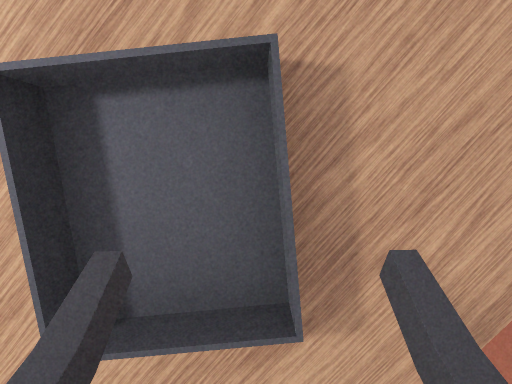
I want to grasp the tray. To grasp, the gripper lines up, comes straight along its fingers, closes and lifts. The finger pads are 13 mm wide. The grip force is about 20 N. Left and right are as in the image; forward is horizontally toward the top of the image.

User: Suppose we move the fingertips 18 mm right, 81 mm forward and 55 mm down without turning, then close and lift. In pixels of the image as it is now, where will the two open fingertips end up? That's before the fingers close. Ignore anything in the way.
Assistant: [206, 51] and [383, 50]

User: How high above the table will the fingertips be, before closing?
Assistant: 61 mm

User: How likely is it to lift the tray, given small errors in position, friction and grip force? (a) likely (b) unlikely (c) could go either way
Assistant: b

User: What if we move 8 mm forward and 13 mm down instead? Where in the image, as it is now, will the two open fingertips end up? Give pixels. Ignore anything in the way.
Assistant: [142, 230] and [369, 228]

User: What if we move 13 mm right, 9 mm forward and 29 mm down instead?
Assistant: [187, 217] and [387, 216]
